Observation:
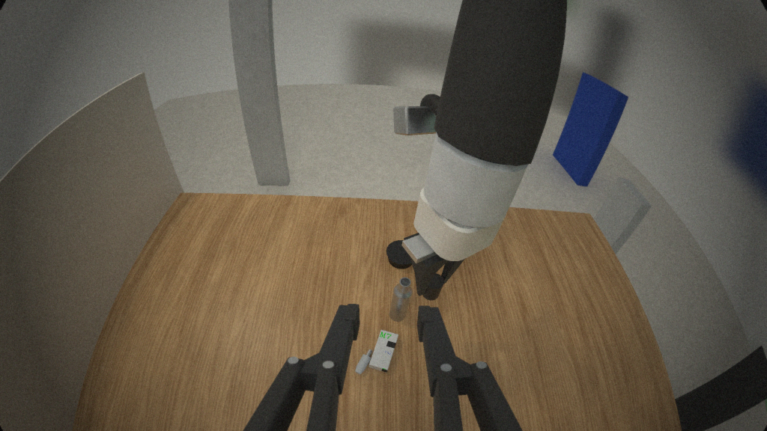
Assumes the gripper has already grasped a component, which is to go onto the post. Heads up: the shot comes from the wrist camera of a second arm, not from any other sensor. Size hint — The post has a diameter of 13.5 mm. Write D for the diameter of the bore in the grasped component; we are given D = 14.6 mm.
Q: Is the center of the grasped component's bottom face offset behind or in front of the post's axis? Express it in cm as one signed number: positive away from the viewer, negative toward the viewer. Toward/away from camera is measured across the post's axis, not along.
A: -1.49
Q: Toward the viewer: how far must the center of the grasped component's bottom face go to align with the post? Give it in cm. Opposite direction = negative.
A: -1.49
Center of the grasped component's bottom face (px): (430, 292)
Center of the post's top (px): (405, 281)
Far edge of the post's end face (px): (406, 277)
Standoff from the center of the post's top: 1.57 cm
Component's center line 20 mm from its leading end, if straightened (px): (434, 282)
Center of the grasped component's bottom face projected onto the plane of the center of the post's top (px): (427, 299)
